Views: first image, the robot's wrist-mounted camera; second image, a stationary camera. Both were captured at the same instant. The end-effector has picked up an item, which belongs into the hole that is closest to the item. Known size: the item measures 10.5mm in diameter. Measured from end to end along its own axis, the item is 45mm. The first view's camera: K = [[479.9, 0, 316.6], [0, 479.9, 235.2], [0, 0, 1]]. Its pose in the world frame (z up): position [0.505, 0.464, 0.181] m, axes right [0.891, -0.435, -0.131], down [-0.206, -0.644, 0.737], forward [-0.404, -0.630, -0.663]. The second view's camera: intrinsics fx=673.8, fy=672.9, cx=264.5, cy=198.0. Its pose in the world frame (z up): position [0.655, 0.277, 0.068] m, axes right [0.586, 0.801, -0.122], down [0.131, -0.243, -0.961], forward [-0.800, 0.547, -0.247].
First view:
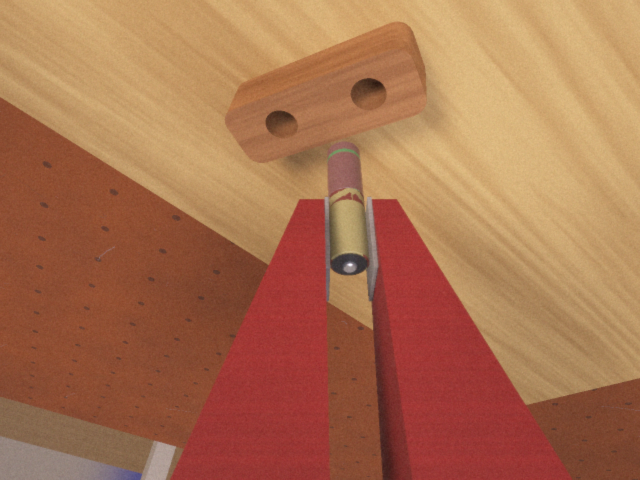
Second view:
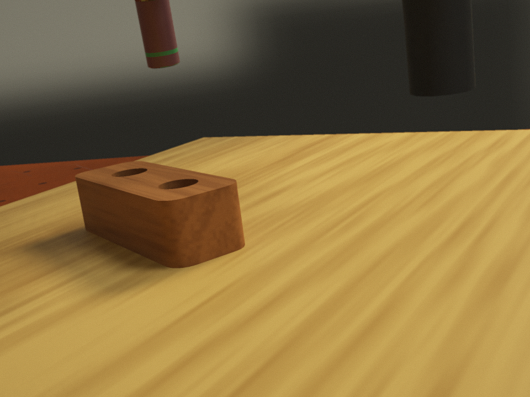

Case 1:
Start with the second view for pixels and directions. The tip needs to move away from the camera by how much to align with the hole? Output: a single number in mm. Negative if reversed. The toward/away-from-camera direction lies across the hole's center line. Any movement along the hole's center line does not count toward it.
-6
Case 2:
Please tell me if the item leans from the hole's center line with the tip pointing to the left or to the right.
Right
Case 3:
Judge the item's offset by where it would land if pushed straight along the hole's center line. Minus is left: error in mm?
1 mm
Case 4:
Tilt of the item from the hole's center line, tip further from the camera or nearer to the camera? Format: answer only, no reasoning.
Further
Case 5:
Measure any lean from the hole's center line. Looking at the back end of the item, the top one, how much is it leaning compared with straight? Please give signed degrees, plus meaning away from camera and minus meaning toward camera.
-8°
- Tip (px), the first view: (343, 153)
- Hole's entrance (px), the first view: (368, 94)
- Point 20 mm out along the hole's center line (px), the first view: (365, 125)
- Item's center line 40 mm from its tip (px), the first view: (348, 252)
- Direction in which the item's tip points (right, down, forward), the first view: [0.00, -0.76, 0.64]
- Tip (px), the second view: (164, 65)
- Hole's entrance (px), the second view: (178, 183)
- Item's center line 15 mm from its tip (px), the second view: (155, 17)
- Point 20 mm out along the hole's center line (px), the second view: (168, 123)
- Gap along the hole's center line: 38 mm
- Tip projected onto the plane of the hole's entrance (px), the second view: (182, 179)
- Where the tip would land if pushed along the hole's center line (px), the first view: (353, 89)
